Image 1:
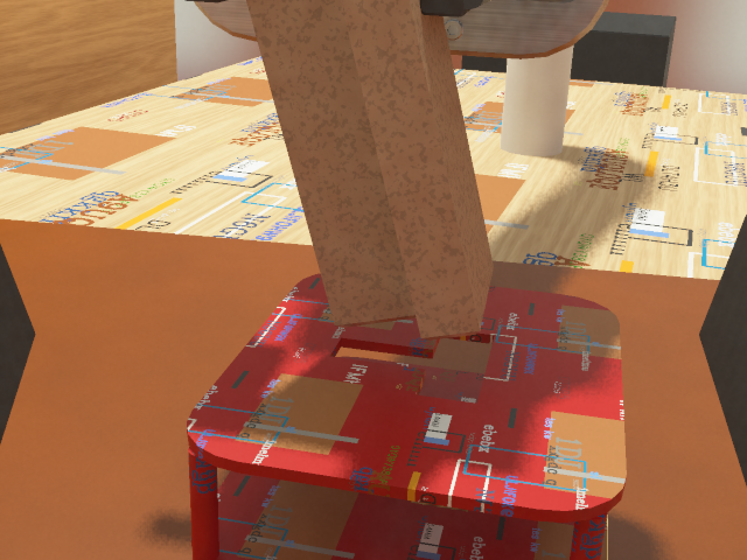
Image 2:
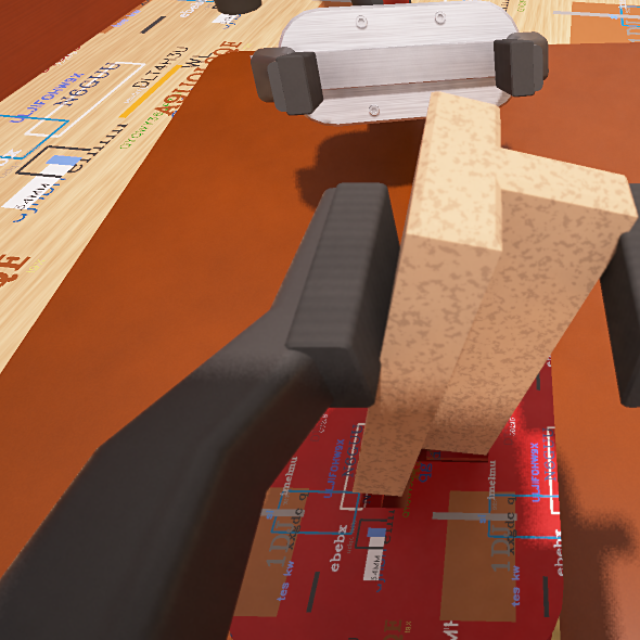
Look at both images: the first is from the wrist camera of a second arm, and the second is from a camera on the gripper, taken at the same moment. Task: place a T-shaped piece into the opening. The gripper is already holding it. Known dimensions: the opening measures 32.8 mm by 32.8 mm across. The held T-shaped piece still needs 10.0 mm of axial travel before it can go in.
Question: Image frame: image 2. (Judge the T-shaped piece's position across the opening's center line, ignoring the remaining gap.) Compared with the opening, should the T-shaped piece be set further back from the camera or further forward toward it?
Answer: Further back
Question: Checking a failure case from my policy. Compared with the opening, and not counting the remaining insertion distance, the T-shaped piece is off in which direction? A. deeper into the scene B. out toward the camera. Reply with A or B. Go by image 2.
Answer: B
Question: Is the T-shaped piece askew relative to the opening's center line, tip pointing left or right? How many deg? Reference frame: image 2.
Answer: Left, 15°
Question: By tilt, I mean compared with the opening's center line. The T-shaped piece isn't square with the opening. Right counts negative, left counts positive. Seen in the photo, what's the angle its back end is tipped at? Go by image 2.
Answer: -15°
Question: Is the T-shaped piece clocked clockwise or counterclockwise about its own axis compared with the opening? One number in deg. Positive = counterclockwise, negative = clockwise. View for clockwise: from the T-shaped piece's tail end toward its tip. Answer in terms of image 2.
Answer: 1
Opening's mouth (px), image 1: (409, 356)
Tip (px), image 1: (413, 311)
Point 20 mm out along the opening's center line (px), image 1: (414, 269)
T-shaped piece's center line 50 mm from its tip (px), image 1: (357, 78)
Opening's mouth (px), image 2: (430, 443)
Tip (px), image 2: (426, 433)
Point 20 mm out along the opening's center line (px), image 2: (422, 413)
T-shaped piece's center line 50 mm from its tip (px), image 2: (468, 328)
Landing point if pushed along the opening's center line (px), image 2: (429, 447)
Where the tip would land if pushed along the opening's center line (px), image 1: (410, 354)
